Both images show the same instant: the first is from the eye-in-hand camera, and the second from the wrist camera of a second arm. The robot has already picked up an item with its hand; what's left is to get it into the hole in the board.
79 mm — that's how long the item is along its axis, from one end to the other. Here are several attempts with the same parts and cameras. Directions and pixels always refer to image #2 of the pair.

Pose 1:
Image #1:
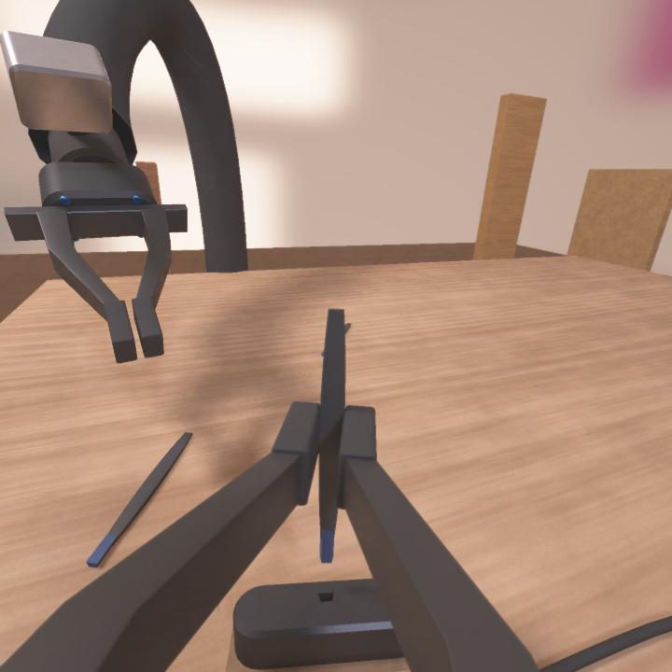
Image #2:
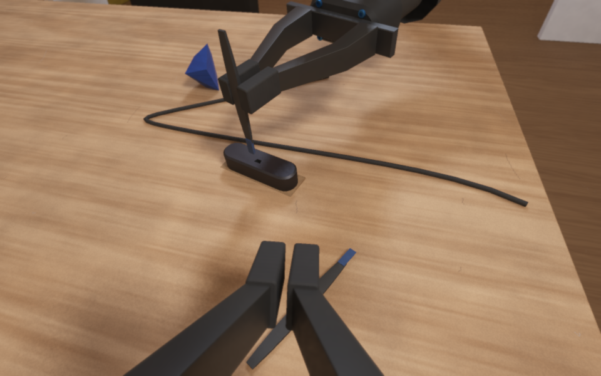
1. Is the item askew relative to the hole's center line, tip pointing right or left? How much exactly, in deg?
0°
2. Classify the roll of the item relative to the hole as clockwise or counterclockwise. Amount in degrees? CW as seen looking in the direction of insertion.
3° clockwise
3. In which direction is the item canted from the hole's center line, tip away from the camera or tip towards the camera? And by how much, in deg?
0°
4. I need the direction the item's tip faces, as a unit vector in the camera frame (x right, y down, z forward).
[0.09, 0.65, 0.76]

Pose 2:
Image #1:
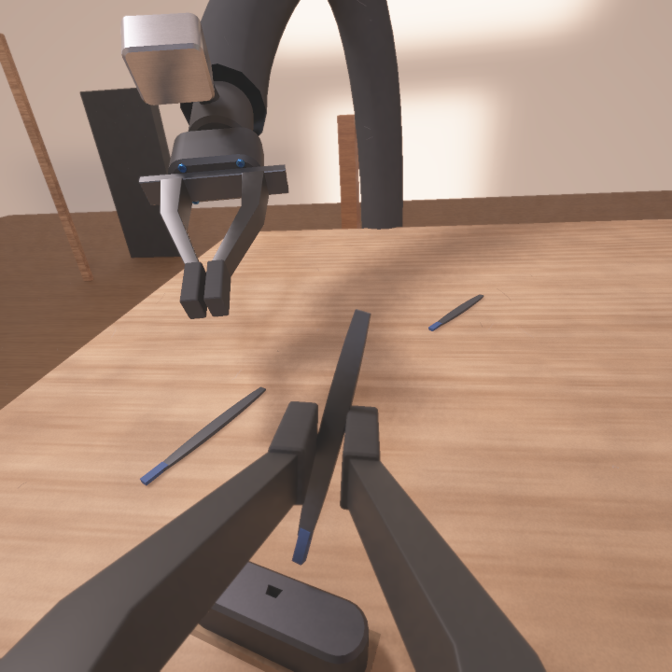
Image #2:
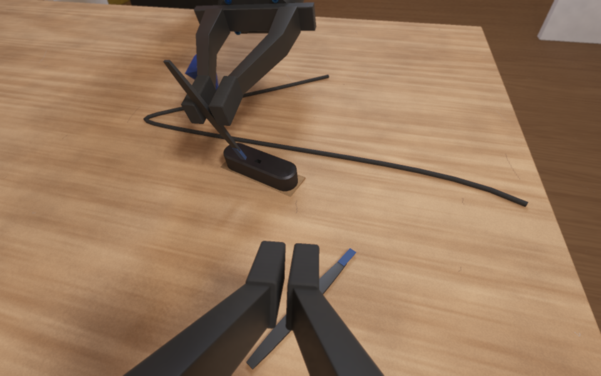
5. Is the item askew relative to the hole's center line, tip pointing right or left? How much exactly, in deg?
17° right
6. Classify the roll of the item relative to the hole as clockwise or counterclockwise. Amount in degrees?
1° counterclockwise
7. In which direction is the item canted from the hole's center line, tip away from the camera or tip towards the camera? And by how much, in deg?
3° away
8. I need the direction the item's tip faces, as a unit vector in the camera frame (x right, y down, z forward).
[0.35, 0.51, 0.78]

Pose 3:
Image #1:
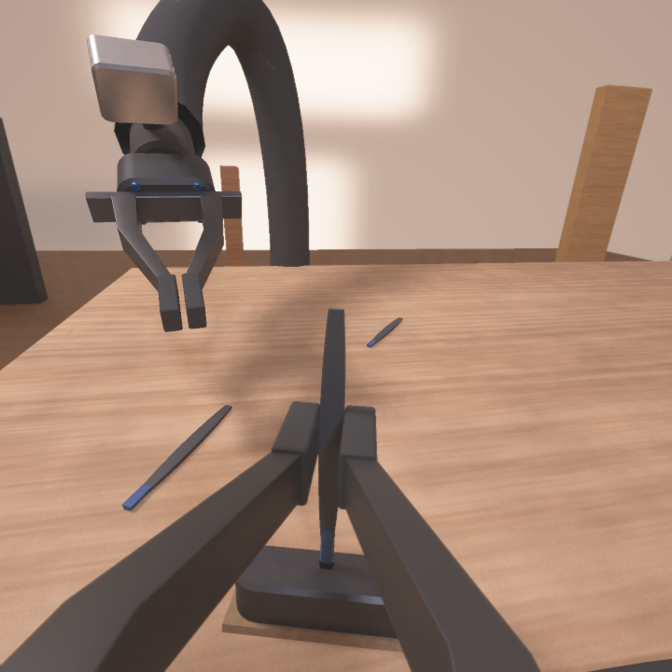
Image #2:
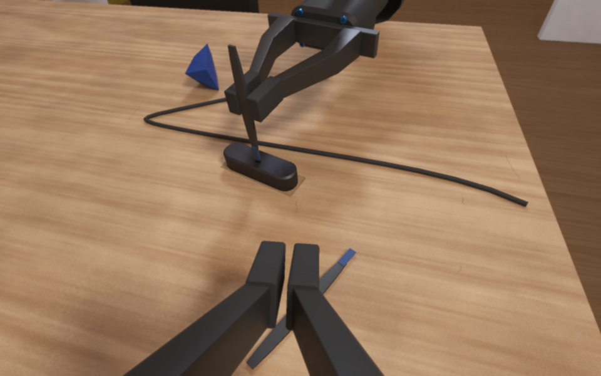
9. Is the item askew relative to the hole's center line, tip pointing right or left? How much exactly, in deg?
0°
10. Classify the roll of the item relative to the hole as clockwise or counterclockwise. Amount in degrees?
0°
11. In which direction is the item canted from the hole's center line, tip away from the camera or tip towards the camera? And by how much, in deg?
0°
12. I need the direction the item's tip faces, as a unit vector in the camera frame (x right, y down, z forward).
[0.08, 0.64, 0.76]
